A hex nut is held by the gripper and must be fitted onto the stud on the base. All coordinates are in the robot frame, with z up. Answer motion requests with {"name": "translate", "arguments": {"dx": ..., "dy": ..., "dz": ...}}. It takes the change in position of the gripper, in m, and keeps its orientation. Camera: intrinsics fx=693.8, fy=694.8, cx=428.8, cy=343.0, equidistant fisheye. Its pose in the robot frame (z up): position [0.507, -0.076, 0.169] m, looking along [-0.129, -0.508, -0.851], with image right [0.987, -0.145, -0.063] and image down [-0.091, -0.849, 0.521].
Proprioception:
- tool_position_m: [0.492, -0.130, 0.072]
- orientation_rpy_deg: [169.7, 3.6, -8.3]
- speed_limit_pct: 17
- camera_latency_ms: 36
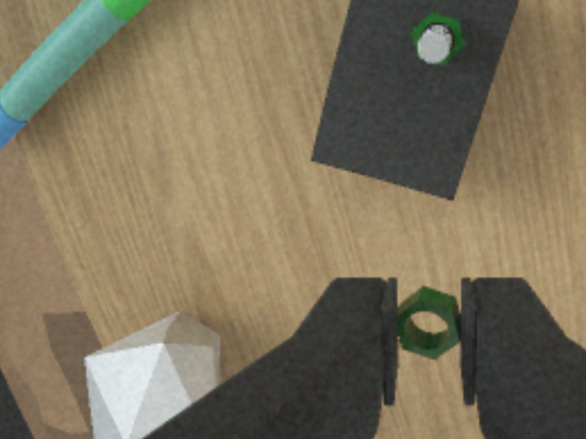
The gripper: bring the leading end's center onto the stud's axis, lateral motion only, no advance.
{"name": "translate", "arguments": {"dx": 0.004, "dy": 0.039, "dz": 0.000}}
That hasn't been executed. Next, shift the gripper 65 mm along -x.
{"name": "translate", "arguments": {"dx": -0.065, "dy": 0.000, "dz": 0.000}}
